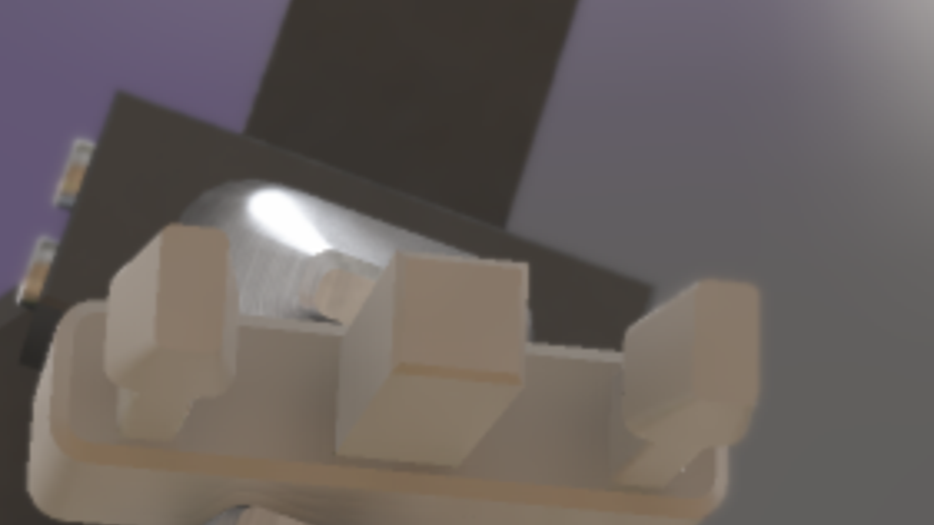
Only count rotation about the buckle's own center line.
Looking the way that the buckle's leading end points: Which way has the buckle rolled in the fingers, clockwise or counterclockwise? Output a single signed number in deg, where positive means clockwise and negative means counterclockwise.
15
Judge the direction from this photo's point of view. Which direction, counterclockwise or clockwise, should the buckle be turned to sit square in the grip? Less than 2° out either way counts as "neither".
Clockwise
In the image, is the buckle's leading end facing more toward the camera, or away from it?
Toward
